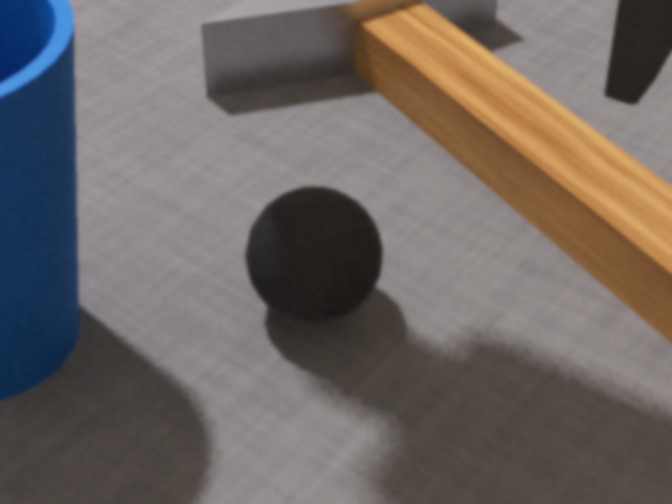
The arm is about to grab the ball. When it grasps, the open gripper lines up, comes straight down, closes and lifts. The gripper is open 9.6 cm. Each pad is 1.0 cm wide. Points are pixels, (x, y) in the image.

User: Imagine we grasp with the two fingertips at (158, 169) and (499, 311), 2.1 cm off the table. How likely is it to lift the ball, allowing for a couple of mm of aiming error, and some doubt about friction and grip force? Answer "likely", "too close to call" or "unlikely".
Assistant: too close to call
